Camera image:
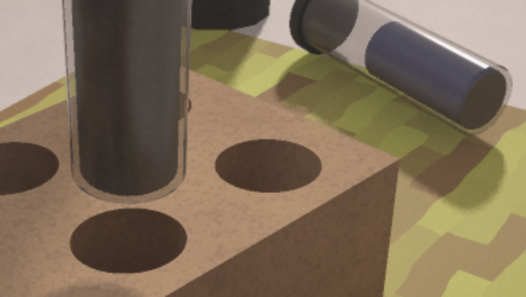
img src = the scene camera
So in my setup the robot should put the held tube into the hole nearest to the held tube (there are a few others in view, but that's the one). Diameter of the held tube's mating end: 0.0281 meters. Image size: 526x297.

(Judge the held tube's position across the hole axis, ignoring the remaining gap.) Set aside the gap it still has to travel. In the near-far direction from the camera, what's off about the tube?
It's too far from the camera.
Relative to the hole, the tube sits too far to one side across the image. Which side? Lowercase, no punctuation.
right
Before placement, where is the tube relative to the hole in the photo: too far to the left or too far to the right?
It's too far to the right.
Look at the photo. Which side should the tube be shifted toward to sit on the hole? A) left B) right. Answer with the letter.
A
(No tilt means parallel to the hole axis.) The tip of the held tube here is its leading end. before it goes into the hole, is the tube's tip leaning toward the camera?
no
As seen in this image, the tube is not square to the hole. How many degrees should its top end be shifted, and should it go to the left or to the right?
2 degrees, to the left
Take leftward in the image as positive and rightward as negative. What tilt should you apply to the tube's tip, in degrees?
-2°
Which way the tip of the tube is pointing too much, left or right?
It points too much to the left.
